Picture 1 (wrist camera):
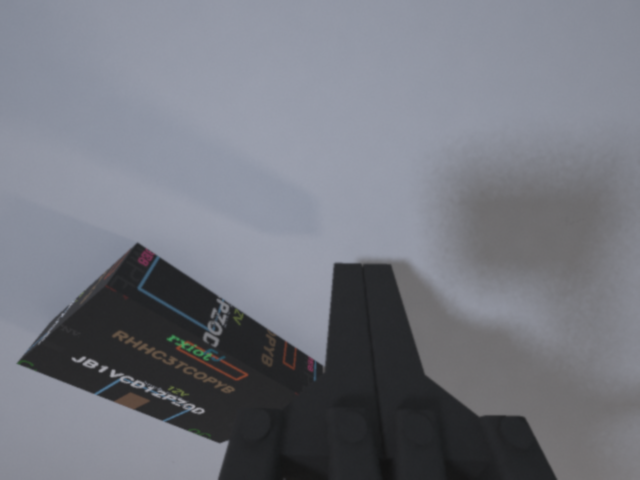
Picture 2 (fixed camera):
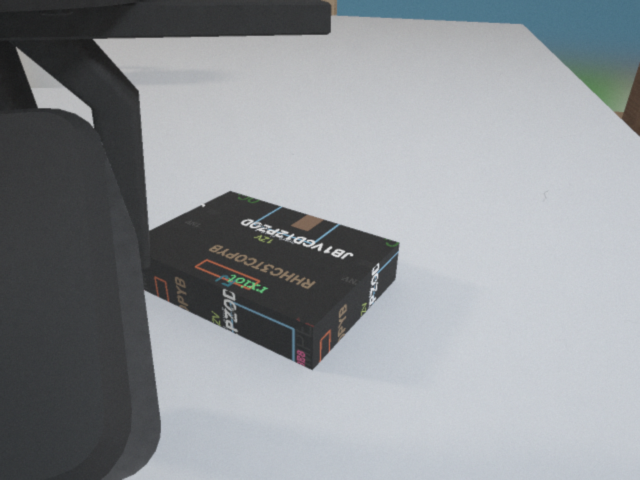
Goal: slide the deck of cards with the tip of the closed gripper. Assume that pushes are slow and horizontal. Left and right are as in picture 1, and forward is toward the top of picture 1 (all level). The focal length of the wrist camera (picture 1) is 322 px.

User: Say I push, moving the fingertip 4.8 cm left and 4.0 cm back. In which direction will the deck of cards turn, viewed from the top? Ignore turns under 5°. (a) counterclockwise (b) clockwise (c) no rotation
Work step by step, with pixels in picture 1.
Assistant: The push goes from (360, 280) to (215, 357).
In picture 1, it goes mostly left.
The center of mass is at (187, 364). Projected to the push's height, it's at (184, 373).
The push's line passes through the center of mass.
Pushing left, through the center of mass, slides it with almost no turn.
Answer: c

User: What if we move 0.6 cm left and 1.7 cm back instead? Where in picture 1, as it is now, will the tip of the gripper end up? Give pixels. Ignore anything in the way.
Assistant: (337, 317)

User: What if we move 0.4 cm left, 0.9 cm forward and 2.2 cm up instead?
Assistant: (350, 325)
